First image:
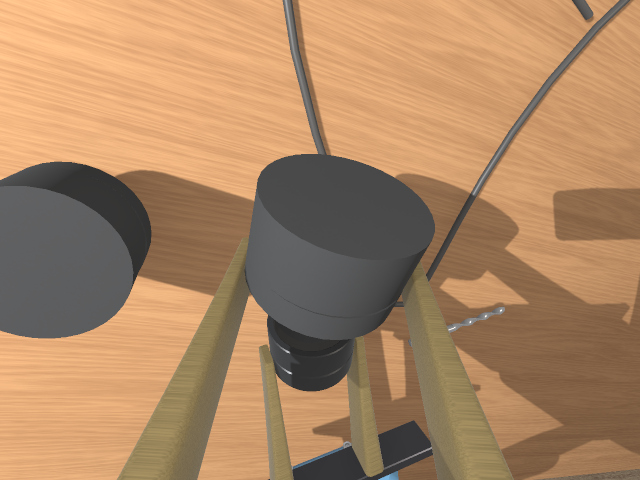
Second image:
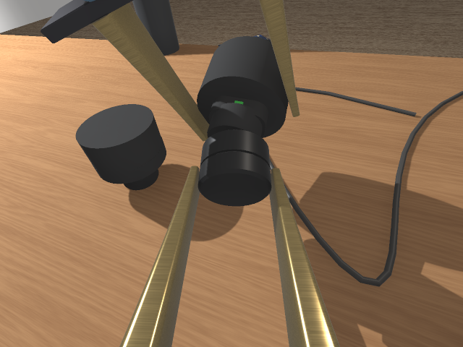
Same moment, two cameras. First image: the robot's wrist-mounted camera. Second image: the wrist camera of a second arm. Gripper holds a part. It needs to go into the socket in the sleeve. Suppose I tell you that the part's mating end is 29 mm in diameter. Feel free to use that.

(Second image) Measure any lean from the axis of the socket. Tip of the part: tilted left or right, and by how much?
Left by 11°
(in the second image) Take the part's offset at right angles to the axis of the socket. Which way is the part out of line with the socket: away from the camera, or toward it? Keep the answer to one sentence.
It is out of line toward the camera.
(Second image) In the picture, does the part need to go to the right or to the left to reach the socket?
It needs to go to the right.
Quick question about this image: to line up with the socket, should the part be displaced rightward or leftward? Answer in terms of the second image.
It should be displaced rightward.
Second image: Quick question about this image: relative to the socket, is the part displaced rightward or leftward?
It's displaced leftward.
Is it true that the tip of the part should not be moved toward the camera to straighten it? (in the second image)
No
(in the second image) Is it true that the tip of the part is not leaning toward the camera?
Yes
